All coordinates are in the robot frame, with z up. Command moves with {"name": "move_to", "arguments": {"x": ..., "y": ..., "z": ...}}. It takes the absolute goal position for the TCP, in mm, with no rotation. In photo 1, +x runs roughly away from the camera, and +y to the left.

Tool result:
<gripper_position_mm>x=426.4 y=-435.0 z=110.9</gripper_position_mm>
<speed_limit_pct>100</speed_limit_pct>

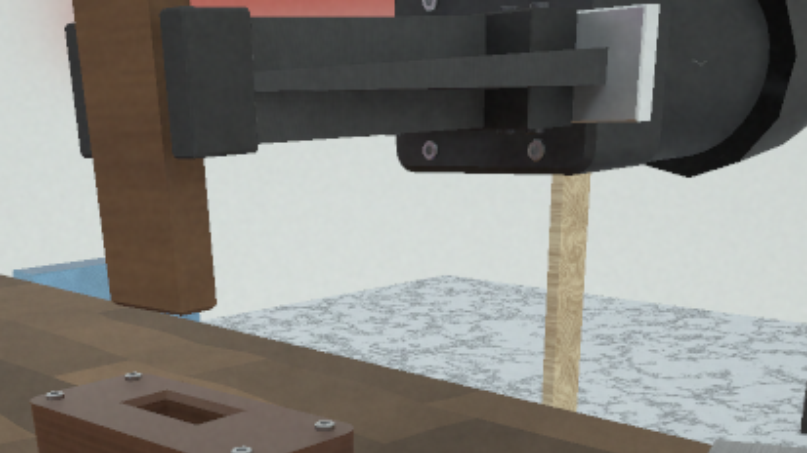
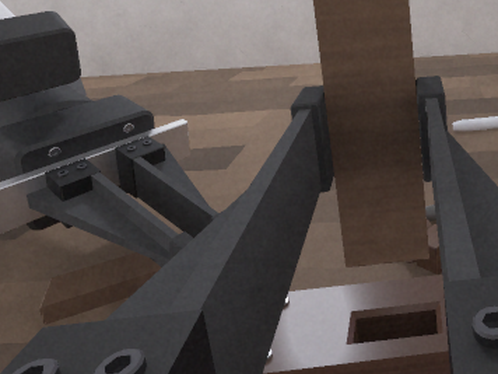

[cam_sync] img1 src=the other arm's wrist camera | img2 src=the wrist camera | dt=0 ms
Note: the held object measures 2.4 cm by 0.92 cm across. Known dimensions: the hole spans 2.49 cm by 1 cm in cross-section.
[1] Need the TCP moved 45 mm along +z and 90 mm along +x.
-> {"name": "move_to", "arguments": {"x": 516.4, "y": -435.0, "z": 155.9}}
